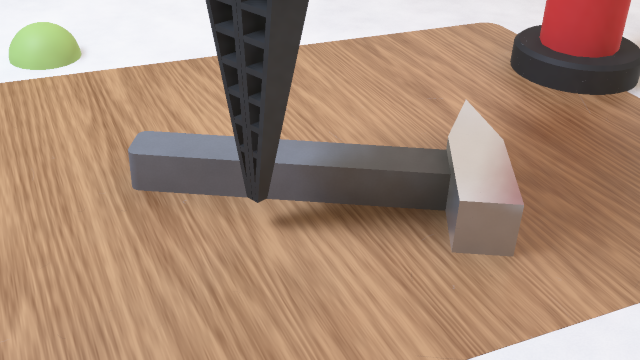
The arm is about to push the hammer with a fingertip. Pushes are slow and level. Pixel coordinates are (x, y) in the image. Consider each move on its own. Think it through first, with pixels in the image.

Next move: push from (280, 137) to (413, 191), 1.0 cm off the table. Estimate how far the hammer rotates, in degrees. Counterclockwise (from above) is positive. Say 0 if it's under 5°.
Center of mass: (458, 178)
Looking along the push, its line passes 2.0 cm right of the center of mass.
Pushing on the right turns it counterclockwise.
Answer: 36

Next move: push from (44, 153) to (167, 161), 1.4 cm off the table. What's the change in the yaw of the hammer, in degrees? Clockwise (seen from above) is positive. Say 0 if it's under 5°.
Center of mass: (458, 178)
Looking along the push, its line passes 0.3 cm right of the center of mass.
That leaves almost no lever to turn it.
Answer: 0

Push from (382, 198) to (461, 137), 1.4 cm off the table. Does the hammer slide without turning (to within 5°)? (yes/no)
Center of mass: (458, 178)
Looking along the push, its line passes 1.9 cm left of the center of mass.
Pushing on the left turns it clockwise.
Answer: no

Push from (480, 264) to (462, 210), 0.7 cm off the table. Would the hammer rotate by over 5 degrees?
Center of mass: (458, 178)
The line of the push goes through the center of mass.
That leaves almost no lever to turn it.
Answer: No.

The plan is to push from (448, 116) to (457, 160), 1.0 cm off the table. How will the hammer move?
Center of mass: (458, 178)
Looking along the push, its line passes 0.2 cm left of the center of mass.
The fingertip meets that side 74° from head-on, so it slides along it, and the force ends up left of the center of mass.
That turns it clockwise.
Answer: It slides, and turns clockwise by about 15° (seen from above).

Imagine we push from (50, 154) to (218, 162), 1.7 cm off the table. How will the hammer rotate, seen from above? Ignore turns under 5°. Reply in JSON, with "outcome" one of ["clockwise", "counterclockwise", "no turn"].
Center of mass: (458, 178)
Looking along the push, its line passes 0.1 cm right of the center of mass.
That leaves almost no lever to turn it.
Answer: {"outcome": "no turn"}
